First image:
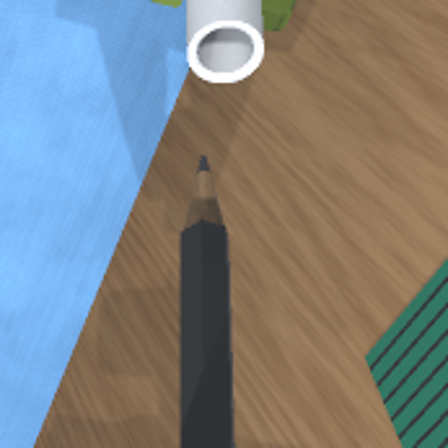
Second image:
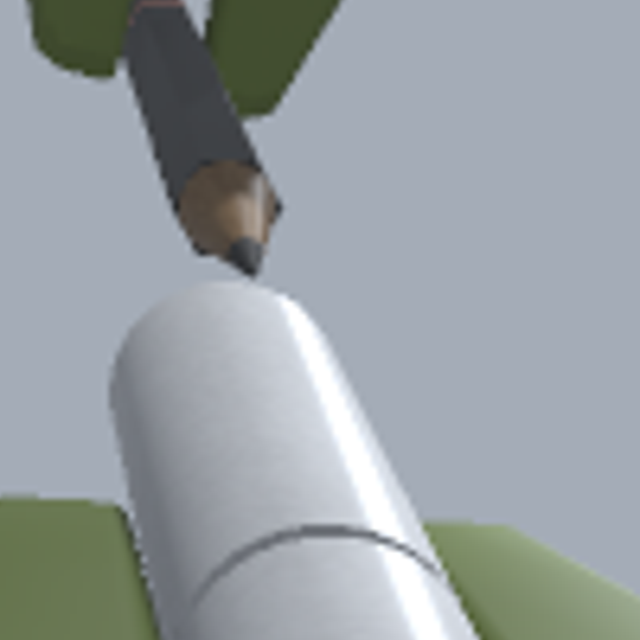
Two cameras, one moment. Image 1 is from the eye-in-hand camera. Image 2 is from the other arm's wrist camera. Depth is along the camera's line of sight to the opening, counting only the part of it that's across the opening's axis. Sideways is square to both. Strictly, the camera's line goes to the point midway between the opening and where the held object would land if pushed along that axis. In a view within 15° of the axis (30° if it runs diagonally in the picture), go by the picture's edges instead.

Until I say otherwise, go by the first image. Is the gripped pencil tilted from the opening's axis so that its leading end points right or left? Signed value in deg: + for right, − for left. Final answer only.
0
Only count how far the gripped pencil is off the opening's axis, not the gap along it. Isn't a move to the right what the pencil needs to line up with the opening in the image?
Yes
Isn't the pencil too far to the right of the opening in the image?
No
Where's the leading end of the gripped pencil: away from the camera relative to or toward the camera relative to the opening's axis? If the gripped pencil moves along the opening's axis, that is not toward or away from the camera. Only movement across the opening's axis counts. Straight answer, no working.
toward
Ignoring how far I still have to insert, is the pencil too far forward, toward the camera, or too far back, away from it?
It's too far forward.
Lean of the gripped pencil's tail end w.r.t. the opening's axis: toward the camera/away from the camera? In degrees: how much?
toward, 1°
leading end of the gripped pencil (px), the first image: (203, 156)
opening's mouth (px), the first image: (225, 52)
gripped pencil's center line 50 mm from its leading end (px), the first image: (207, 431)
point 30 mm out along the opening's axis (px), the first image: (229, 187)
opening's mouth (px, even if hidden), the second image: (223, 392)
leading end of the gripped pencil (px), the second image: (252, 271)
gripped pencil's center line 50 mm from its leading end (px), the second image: (186, 107)
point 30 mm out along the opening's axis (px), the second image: (176, 258)
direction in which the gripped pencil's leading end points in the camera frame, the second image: [-0.04, 0.27, -0.96]
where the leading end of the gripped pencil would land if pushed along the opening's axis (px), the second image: (304, 387)
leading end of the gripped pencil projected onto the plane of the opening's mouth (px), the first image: (201, 43)
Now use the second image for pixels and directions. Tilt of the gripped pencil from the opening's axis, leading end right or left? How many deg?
left, 1°
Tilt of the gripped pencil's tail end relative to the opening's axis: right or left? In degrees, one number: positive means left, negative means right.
-1
